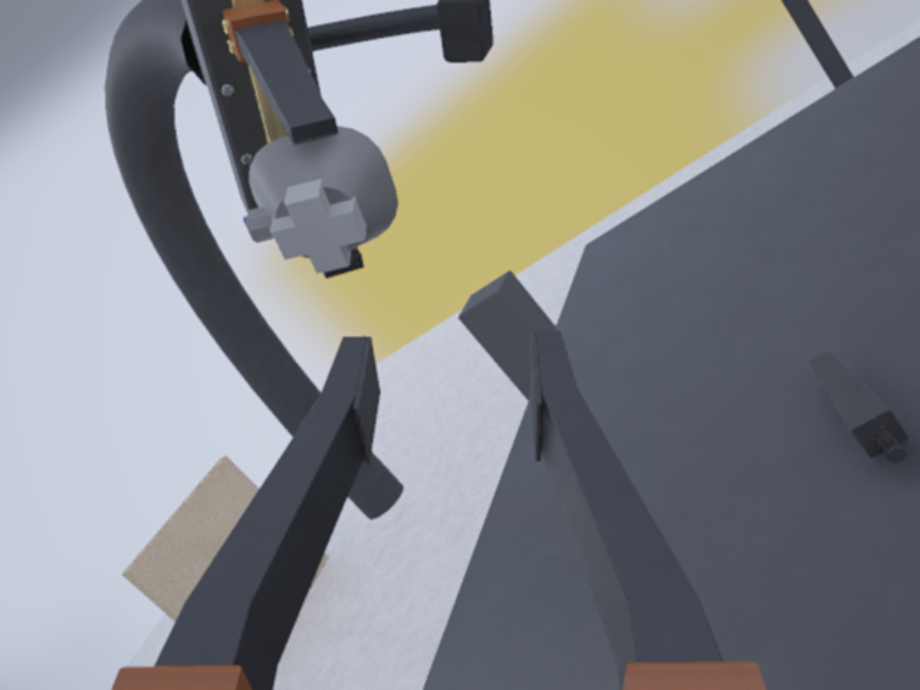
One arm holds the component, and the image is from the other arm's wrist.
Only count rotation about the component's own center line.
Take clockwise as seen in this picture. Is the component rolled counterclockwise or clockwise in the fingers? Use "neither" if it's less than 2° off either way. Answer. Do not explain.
Counterclockwise
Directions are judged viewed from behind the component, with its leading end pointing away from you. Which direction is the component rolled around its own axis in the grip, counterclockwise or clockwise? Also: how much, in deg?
Clockwise, 9.5°
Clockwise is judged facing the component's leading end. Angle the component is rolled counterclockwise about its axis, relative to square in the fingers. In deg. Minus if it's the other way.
9.5
